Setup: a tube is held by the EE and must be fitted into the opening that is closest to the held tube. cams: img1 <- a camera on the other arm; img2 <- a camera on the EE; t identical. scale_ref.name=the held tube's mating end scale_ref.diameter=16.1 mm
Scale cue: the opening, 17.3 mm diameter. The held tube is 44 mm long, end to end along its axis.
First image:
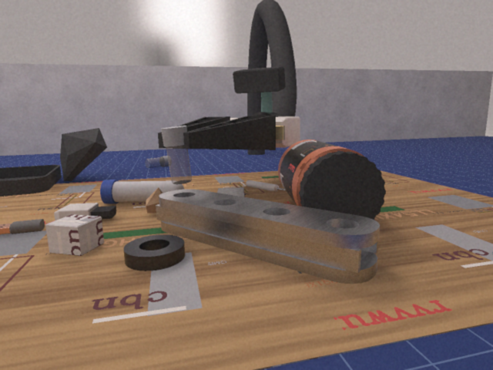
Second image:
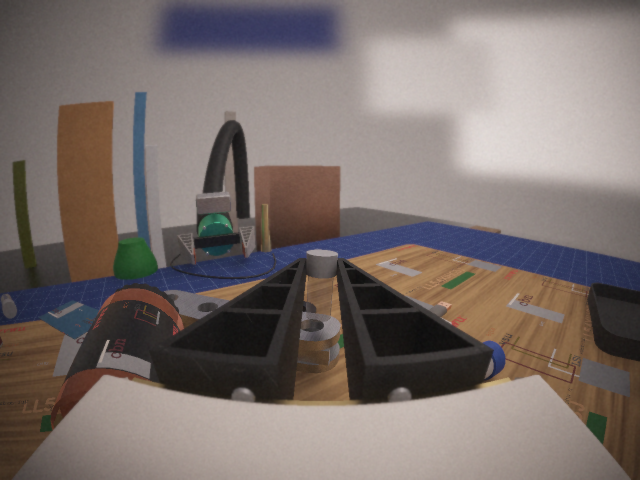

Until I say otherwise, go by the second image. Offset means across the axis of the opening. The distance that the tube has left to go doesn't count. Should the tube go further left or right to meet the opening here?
left
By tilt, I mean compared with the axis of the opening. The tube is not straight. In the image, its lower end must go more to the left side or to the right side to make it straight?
right
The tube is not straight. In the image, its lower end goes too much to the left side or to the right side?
left
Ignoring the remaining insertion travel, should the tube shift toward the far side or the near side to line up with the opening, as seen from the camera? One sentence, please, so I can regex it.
It should shift toward the far side.
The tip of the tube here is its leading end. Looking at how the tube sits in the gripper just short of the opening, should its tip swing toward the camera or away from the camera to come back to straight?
Its tip should swing 4° away from the camera.
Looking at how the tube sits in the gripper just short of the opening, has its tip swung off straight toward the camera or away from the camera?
Its tip has swung 4° toward the camera.
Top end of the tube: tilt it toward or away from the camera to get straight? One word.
toward
